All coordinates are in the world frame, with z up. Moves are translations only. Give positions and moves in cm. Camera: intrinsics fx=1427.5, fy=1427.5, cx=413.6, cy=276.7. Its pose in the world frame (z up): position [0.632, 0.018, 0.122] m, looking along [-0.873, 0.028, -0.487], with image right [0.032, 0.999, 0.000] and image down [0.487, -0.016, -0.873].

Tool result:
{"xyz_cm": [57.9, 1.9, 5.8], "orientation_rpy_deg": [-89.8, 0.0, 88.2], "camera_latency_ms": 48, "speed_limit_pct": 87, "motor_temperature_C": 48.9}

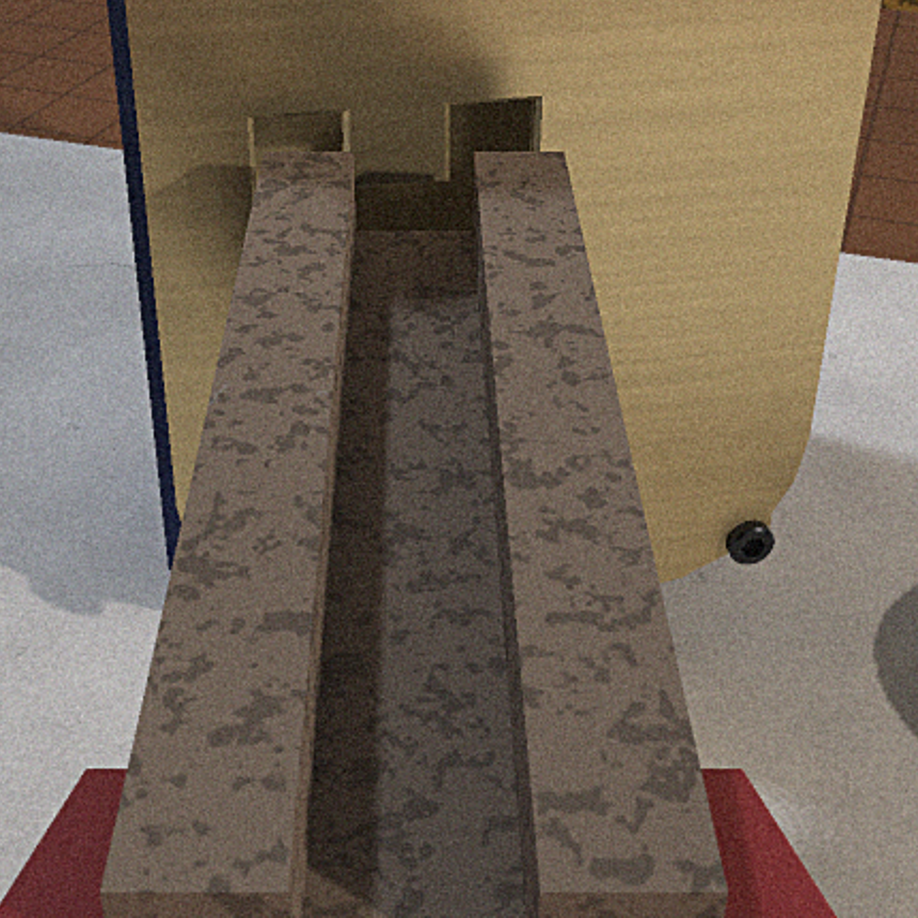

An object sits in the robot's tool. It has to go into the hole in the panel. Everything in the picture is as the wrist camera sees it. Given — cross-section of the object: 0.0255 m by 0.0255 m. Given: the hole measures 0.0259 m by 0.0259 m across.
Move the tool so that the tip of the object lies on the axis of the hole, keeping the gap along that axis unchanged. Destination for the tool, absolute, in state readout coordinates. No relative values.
[57.9, 1.9, 5.8]
